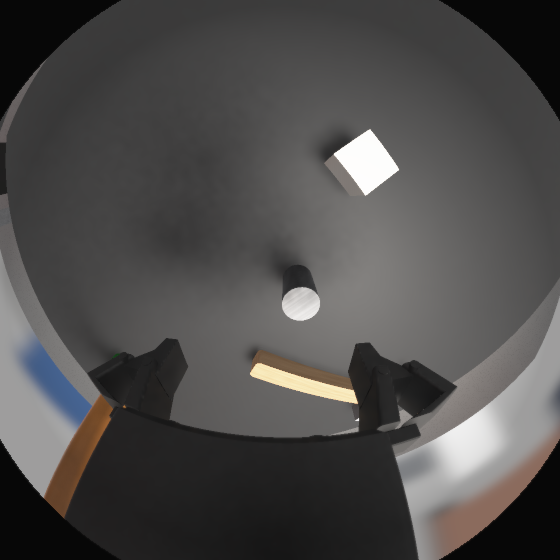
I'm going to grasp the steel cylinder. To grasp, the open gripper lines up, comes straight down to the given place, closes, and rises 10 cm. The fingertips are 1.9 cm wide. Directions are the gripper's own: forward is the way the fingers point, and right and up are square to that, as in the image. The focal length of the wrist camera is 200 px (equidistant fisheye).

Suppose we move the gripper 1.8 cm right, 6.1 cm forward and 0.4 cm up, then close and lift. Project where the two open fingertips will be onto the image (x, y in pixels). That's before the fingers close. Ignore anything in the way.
[239, 294] and [352, 293]

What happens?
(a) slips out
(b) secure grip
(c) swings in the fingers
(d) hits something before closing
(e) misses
b

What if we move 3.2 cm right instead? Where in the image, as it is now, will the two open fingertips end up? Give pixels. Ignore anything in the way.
[243, 360] and [406, 351]

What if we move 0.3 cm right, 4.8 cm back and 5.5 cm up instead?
[54, 305] and [488, 311]

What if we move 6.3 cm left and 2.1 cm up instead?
[93, 311] and [211, 323]

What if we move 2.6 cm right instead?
[230, 359] and [396, 353]
